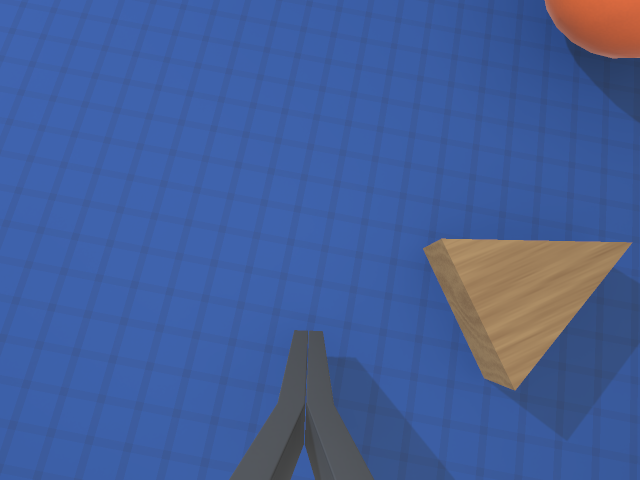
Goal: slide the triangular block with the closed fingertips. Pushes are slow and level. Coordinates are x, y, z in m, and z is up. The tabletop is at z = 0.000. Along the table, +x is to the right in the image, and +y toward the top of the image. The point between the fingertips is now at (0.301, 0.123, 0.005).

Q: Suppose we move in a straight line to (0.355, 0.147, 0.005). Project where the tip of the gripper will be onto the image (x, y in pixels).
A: (476, 270)

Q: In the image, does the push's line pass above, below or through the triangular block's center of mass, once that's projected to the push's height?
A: Above it

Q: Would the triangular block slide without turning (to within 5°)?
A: No
